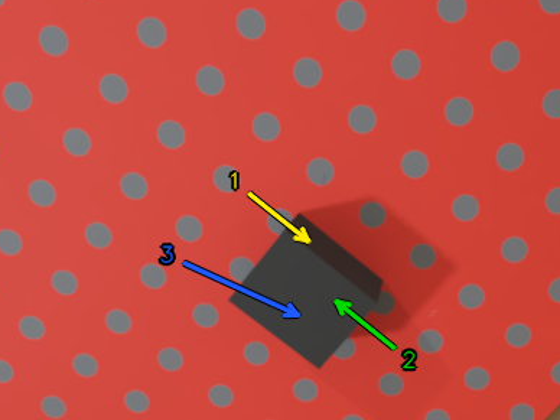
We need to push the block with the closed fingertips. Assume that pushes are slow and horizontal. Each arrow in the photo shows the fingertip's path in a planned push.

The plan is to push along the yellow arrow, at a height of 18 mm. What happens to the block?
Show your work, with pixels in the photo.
The push goes from (249, 194) to (307, 240).
In the photo, it goes mostly right.
The center of mass is at (308, 289).
The push's line passes above the center of mass.
Pushing right, above the center of mass, turns it clockwise.
Answer: It slides, and turns clockwise by about 20° (seen from above).
